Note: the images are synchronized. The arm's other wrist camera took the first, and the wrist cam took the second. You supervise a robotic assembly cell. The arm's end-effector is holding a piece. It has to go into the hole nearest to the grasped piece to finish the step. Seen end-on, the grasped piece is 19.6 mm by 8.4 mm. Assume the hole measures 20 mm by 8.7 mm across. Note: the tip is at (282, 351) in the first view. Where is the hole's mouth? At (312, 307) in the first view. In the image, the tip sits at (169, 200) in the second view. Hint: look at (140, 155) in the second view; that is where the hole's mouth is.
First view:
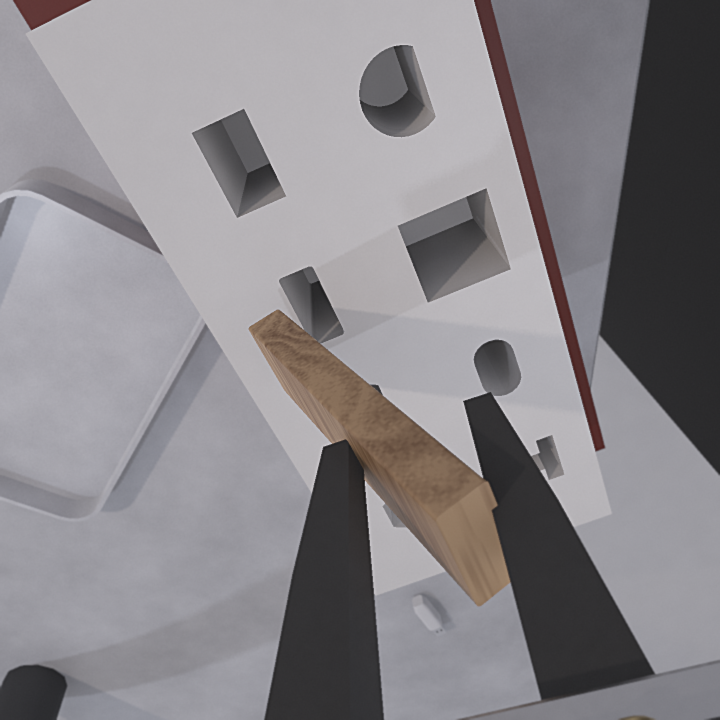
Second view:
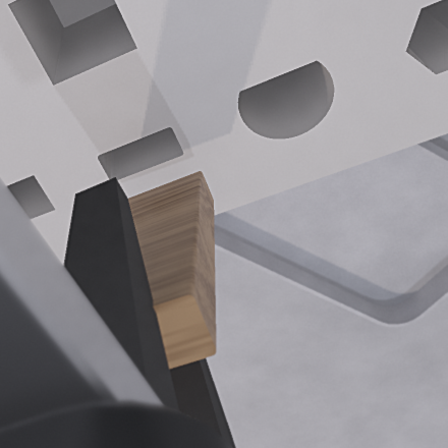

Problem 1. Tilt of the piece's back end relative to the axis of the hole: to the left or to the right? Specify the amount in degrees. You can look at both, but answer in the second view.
6° left

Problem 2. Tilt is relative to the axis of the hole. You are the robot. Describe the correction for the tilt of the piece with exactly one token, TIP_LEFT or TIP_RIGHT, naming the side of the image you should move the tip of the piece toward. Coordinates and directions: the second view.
TIP_LEFT

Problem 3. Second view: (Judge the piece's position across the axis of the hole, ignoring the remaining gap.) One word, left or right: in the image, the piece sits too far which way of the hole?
right

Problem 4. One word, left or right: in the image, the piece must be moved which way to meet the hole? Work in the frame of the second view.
left

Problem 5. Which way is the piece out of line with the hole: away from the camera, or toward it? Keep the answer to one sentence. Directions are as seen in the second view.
It is out of line away from the camera.

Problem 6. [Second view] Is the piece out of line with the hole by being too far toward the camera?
No

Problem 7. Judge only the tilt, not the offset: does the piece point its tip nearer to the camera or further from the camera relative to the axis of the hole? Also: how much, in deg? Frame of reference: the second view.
22° further
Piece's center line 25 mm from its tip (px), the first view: (325, 393)
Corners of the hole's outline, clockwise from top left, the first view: (277, 279), (311, 265), (345, 333), (313, 346)
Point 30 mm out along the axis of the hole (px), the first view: (316, 373)
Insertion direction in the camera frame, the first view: [-0.09, -0.51, 0.85]
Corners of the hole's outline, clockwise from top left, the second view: (96, 156), (171, 126), (184, 154), (111, 182)
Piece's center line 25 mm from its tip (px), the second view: (162, 230)
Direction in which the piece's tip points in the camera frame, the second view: [0.19, -0.20, 0.96]
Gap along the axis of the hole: 9.3 mm
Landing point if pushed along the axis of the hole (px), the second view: (167, 179)
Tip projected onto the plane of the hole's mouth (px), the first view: (283, 332)

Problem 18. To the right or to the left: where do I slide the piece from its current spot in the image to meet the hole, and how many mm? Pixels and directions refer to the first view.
To the right, 7.2 mm

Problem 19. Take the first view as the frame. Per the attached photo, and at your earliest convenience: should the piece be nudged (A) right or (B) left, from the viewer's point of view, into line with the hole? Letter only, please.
A
